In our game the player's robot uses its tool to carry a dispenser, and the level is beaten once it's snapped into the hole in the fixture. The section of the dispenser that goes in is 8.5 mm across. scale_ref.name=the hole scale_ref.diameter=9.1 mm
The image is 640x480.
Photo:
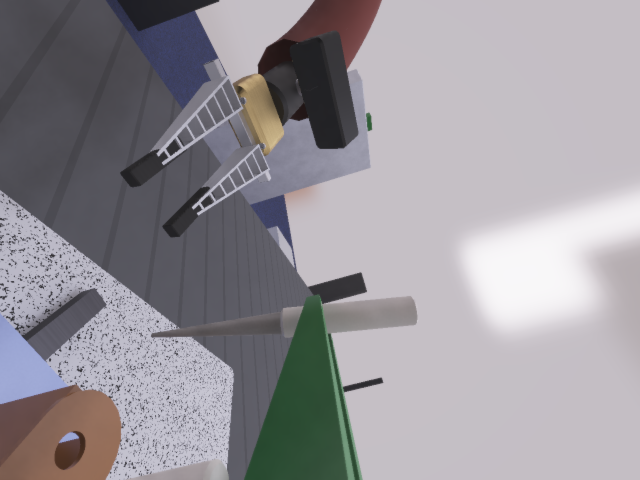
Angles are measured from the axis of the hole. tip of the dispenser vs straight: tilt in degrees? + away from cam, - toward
-8.8°
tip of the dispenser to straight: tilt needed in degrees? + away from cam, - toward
+8.8°
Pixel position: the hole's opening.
(70, 449)
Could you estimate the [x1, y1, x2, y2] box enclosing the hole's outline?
[54, 431, 85, 469]
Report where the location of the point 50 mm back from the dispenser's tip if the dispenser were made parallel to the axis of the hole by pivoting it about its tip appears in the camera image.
(276, 301)
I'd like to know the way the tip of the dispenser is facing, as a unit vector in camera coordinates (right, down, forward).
[-1.00, 0.09, -0.02]
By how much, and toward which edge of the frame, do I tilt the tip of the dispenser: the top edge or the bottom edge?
8.6° toward the bottom edge
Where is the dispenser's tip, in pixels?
(152, 335)
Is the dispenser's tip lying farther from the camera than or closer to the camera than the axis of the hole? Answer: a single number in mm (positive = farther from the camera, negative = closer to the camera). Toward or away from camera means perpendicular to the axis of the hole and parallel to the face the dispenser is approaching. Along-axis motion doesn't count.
20.9
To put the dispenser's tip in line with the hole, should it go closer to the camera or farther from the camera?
Closer
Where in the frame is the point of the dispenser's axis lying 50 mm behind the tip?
(283, 322)
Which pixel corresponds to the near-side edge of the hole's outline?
(54, 457)
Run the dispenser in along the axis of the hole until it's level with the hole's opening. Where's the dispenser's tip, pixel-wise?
(125, 342)
